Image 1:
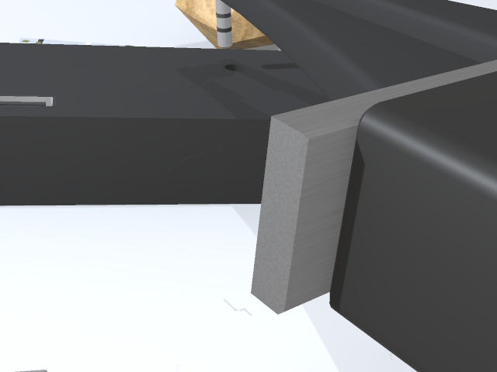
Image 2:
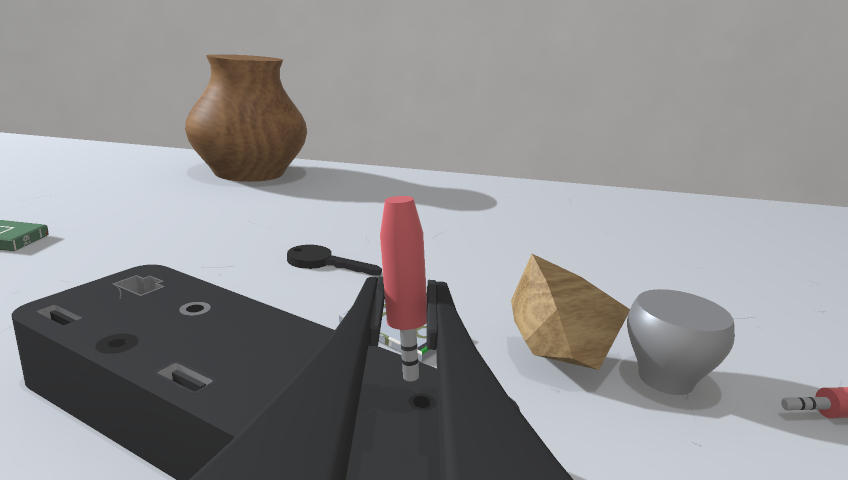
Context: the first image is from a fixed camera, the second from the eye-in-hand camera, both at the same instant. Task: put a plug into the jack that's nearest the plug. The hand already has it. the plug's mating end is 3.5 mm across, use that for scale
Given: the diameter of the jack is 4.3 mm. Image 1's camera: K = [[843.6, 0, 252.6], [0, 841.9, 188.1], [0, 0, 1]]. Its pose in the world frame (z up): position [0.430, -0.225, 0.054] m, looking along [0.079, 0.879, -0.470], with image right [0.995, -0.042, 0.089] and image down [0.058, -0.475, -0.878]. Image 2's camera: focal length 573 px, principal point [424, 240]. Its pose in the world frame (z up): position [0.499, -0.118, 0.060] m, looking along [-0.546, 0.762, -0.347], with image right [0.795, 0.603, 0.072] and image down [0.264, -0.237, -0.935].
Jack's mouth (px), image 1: [233, 67]
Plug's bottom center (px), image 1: [225, 46]
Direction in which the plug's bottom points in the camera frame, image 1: [0.03, 0.86, 0.51]
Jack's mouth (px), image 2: [422, 402]
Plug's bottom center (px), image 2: [411, 378]
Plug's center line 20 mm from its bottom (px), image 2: [405, 294]
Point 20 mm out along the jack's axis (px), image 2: [428, 321]
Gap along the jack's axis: 5.7 mm
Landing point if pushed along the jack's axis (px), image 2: [409, 400]
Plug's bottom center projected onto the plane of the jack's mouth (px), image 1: [223, 69]
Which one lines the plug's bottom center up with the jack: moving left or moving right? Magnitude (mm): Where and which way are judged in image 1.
Right, 2.3 mm
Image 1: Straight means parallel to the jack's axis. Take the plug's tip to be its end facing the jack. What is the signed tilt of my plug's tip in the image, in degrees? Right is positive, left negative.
7°
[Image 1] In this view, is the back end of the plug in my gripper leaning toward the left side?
Yes
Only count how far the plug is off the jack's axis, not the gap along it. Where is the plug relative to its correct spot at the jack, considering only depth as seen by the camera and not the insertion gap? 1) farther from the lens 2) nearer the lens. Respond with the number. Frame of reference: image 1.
2
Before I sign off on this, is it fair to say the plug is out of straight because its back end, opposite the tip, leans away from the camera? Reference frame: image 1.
No
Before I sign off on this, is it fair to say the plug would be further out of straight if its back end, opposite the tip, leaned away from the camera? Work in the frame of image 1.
No
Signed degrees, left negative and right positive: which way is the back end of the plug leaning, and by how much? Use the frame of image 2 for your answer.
-7°
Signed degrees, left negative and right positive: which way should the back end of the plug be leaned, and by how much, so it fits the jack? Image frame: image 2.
+7°
